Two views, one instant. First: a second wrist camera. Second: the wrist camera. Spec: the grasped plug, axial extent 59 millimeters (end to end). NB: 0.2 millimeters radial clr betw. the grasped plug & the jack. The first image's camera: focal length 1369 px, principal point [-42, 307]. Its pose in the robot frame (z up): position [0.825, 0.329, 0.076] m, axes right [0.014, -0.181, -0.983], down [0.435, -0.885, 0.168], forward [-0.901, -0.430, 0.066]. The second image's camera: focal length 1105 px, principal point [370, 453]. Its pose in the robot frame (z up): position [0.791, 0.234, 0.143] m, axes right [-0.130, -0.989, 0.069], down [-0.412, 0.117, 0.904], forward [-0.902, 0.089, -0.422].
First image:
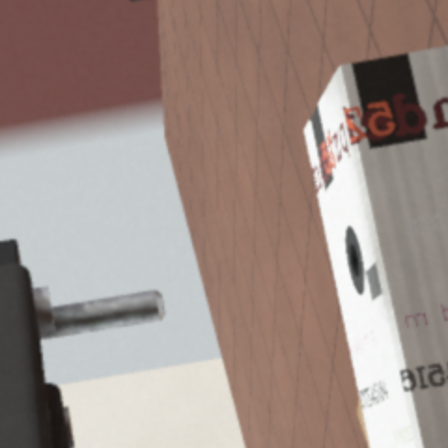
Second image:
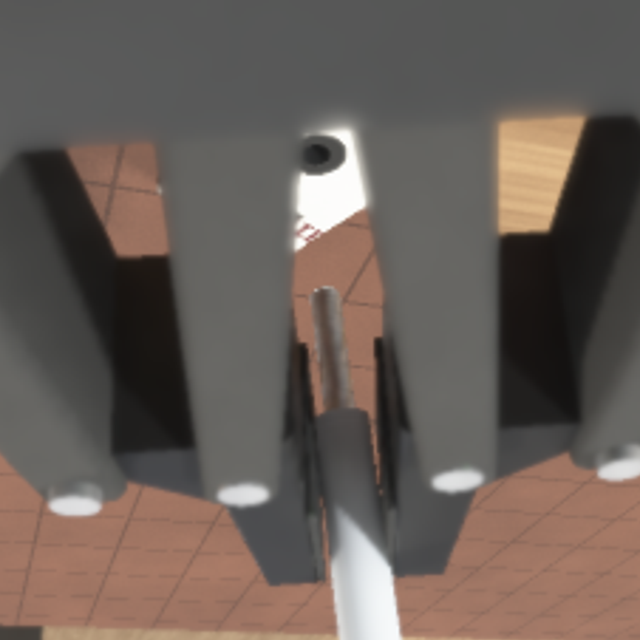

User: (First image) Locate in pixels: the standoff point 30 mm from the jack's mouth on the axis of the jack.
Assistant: [119, 300]
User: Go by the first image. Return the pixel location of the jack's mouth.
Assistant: [355, 260]
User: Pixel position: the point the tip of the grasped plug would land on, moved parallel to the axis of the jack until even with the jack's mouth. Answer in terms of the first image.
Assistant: [360, 270]
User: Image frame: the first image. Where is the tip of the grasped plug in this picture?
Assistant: [163, 304]
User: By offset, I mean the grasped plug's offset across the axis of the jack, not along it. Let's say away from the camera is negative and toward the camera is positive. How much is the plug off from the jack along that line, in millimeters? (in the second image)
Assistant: +2.4 mm
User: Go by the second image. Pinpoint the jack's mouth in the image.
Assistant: [315, 154]
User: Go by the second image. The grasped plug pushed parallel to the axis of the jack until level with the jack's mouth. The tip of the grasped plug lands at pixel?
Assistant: [315, 143]
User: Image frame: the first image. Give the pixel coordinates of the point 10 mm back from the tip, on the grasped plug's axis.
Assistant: [85, 317]
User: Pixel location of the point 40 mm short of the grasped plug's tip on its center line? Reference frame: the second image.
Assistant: [363, 589]
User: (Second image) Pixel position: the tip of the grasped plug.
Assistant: [324, 291]
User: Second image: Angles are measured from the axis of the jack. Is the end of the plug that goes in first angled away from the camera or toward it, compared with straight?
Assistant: toward
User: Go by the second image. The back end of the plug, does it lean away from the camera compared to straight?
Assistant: Yes
